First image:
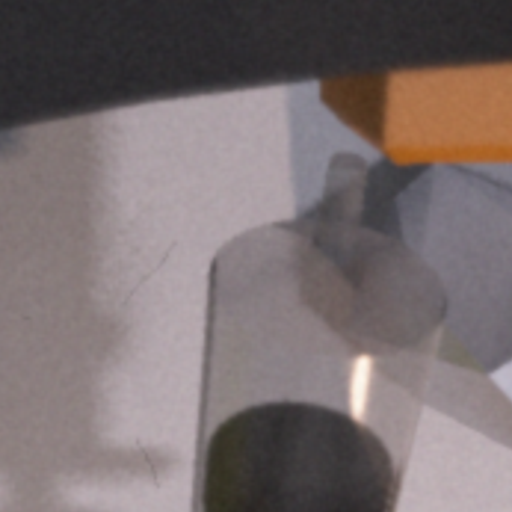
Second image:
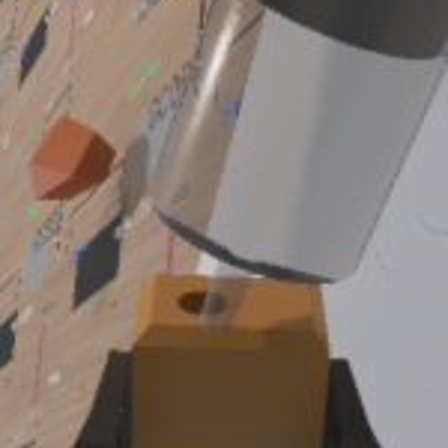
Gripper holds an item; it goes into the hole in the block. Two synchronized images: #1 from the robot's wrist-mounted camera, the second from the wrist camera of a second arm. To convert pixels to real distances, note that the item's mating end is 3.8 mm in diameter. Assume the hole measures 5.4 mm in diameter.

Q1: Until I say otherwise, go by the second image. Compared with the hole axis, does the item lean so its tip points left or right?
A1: Left
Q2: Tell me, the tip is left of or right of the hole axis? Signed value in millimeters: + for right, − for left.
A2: 1.2
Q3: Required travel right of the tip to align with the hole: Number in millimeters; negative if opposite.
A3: -1.2
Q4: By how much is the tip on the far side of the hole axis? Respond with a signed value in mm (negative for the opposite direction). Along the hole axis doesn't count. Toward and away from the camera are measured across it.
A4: -6.9
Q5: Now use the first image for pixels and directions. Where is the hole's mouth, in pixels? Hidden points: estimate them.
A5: (435, 148)
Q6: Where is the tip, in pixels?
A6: (348, 161)
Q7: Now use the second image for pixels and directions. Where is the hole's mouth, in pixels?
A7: (202, 302)
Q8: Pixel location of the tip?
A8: (214, 325)
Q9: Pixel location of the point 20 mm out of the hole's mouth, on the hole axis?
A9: (209, 118)
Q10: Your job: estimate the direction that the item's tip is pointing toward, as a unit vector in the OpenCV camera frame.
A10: [-0.32, 0.82, 0.48]
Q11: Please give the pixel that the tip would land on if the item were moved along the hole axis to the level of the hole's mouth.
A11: (213, 336)
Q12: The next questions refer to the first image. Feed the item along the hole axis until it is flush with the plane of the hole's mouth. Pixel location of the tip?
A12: (349, 146)
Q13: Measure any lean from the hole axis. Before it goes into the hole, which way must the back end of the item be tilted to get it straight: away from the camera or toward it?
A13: The back end must be tilted 15.7° toward the camera.
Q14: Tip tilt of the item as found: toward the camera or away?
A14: As found, the tip is tilted 15.7° toward the camera.
